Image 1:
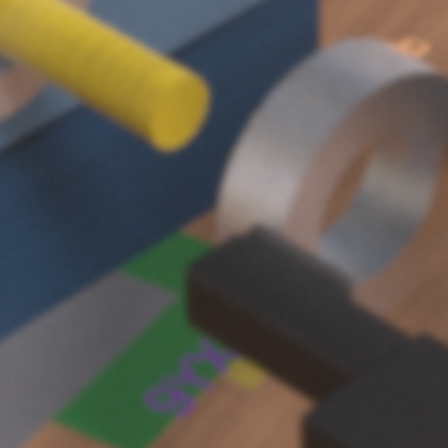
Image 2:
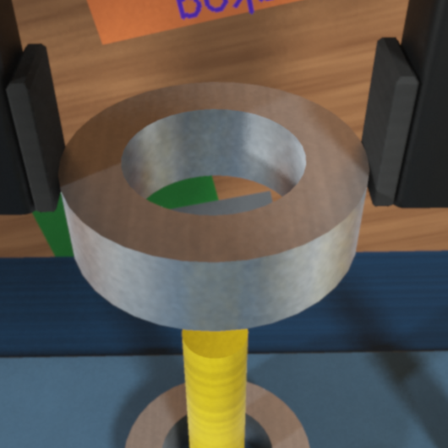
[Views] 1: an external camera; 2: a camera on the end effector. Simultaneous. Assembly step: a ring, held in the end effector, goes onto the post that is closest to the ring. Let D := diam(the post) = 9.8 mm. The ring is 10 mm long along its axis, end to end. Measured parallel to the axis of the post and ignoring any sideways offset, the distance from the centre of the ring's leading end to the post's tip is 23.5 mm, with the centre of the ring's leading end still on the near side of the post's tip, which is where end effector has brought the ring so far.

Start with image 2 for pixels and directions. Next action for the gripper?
It's lined up and straight, so push it straight on.

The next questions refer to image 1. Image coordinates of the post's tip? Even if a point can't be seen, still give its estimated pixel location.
(179, 112)

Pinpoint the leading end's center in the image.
(316, 171)

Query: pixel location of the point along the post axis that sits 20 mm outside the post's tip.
(296, 179)

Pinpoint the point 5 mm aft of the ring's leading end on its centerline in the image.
(347, 188)

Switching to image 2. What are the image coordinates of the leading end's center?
(214, 225)

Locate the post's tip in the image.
(215, 332)

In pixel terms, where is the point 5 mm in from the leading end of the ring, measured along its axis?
(213, 192)

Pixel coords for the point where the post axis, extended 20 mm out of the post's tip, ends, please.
(213, 230)

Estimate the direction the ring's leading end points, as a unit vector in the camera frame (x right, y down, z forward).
[0.02, 0.74, 0.67]

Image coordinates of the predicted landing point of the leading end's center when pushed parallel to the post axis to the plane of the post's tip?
(216, 349)

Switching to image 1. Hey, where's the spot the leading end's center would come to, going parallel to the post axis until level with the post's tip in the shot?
(177, 92)

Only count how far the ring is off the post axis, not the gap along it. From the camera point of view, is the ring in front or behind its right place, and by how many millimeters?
In front, 2.4 mm

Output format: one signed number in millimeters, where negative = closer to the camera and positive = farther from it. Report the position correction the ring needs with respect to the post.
2.4
